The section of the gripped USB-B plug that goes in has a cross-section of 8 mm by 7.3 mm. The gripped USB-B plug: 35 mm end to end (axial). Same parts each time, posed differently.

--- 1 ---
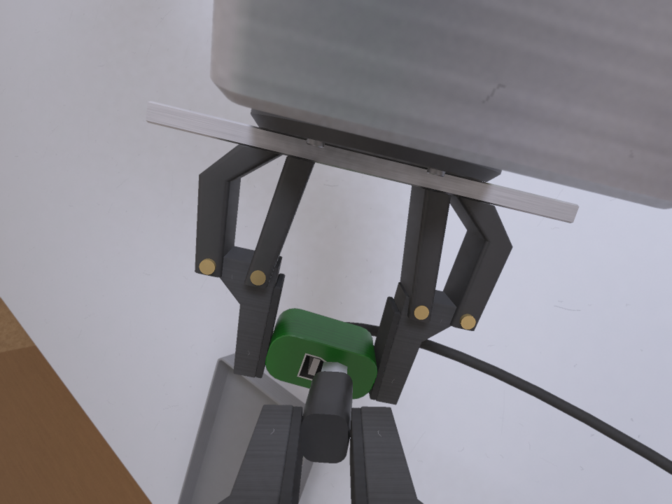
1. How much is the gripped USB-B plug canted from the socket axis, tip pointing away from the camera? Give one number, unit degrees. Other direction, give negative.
13
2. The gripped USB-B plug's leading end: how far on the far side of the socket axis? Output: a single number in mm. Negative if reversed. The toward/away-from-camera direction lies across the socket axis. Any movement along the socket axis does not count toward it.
-2
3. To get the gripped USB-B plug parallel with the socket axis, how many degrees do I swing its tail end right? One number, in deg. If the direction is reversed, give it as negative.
4
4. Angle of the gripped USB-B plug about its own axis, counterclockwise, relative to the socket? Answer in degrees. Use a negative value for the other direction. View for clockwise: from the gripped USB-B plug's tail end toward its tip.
17

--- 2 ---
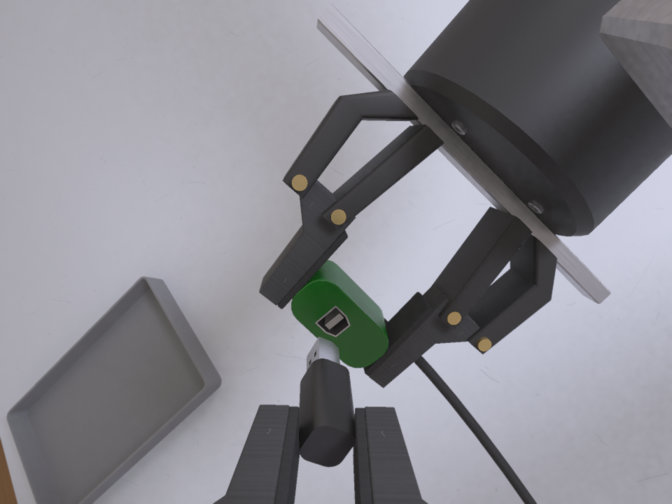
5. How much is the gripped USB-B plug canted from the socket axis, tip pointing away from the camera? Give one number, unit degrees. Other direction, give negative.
-4
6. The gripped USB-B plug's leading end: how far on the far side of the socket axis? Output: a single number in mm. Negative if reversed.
3
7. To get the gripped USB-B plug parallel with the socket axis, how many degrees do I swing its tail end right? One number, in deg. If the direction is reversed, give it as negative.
-3
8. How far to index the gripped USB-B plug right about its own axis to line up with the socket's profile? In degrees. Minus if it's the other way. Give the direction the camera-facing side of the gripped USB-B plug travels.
19
